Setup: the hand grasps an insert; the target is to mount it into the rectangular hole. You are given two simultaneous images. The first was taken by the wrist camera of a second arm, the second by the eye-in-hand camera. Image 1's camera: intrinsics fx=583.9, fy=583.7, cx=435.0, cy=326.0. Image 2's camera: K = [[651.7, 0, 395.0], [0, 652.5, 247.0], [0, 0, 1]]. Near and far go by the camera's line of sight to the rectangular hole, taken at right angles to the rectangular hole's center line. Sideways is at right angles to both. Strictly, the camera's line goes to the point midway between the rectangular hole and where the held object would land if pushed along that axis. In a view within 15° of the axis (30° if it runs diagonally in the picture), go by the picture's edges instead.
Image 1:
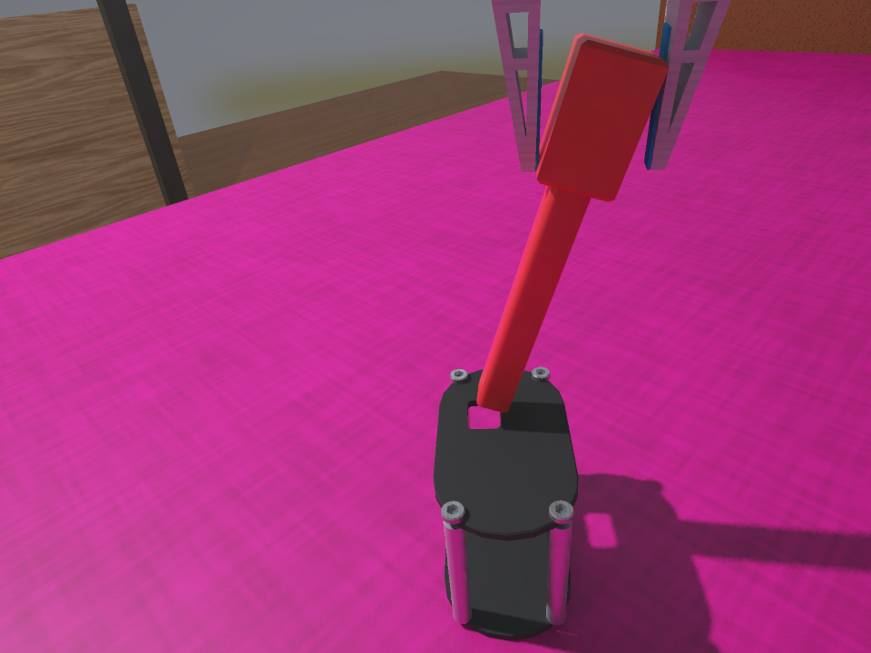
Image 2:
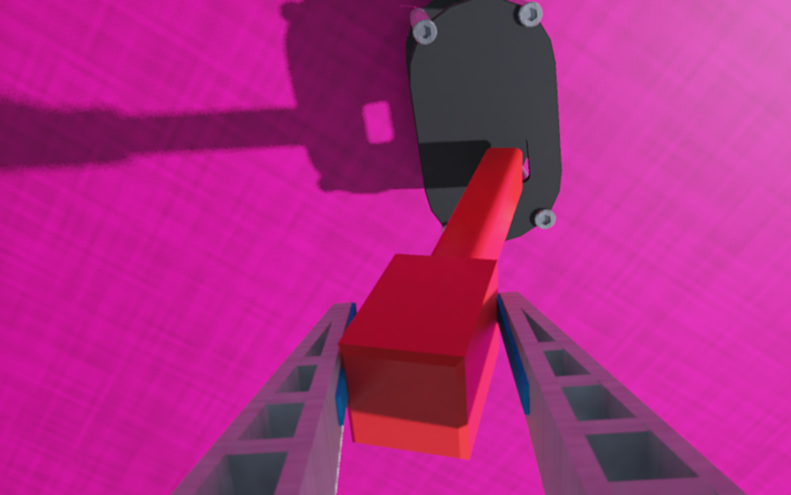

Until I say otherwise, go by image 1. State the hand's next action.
Tilt the insert's tail end 17° to the left, pivoting on its tip. Roll it 5° anticlockwise, as seen from its tail end. Move the insert 2.7 mm to the left. Then guide it straight in.
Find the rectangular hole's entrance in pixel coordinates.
(483, 413)
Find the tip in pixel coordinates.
(492, 397)
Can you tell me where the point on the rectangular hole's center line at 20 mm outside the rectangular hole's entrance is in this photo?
(481, 355)
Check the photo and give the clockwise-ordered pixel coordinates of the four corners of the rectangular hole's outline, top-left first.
(467, 400), (499, 399), (500, 428), (467, 429)
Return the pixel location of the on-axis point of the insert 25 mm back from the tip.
(520, 322)
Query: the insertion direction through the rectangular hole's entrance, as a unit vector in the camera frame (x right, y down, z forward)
[0.08, 0.84, 0.53]
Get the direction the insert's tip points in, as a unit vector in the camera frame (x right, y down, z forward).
[-0.22, 0.82, 0.53]
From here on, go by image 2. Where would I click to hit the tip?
(504, 170)
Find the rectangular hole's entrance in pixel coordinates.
(511, 161)
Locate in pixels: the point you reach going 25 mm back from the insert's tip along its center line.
(487, 209)
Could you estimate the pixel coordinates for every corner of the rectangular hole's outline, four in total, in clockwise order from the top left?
(490, 141), (527, 135), (530, 181), (495, 187)
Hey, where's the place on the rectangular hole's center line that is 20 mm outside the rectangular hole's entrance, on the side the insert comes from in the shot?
(525, 187)
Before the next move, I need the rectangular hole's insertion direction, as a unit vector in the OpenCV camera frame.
[-0.01, -0.41, 0.91]
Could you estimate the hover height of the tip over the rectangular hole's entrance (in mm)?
5.8
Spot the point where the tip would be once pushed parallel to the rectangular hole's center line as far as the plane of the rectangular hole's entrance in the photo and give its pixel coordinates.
(500, 163)
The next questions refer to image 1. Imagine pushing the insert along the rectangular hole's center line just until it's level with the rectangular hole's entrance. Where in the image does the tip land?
(493, 413)
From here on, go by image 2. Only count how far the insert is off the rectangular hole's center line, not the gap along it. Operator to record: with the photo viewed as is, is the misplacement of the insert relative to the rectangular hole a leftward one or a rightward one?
Leftward
